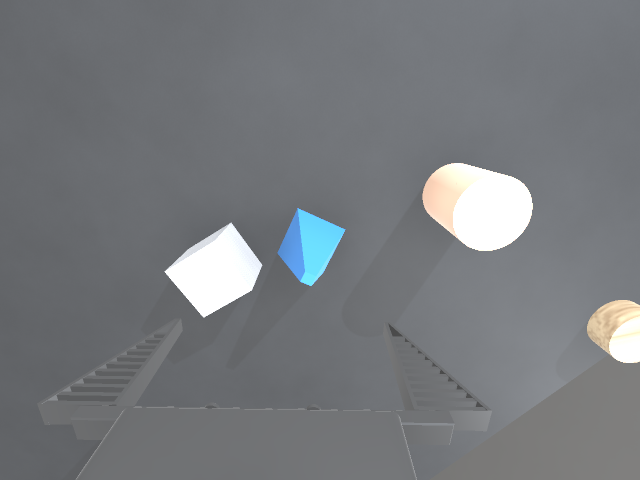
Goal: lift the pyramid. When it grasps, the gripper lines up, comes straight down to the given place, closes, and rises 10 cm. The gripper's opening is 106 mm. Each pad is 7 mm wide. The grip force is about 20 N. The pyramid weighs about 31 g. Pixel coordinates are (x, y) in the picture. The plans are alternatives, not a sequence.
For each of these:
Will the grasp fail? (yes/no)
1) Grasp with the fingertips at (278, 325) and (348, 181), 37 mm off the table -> no
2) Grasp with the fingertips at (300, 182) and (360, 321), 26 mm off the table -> yes
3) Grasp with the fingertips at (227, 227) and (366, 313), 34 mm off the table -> no
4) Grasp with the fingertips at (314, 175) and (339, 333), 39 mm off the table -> yes
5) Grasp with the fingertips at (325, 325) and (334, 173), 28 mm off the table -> yes
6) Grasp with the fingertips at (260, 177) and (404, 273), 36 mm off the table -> yes
